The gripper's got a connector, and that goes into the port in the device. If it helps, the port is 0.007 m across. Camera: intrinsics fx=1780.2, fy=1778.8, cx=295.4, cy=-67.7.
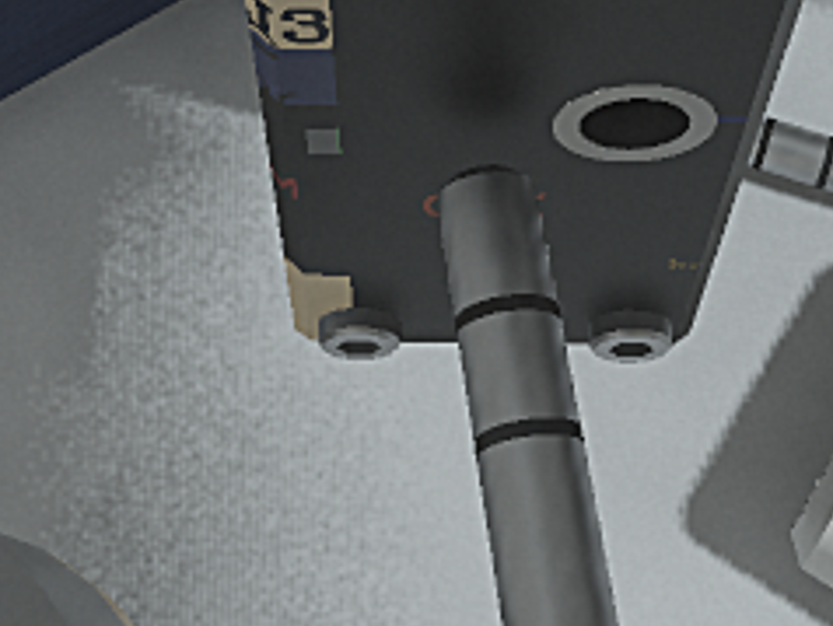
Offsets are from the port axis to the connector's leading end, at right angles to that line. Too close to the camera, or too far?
Too far.
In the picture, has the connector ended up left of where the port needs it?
Yes
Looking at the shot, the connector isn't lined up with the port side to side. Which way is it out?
Left
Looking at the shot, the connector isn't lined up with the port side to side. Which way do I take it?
Right
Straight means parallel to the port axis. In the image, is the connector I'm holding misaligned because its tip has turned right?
No
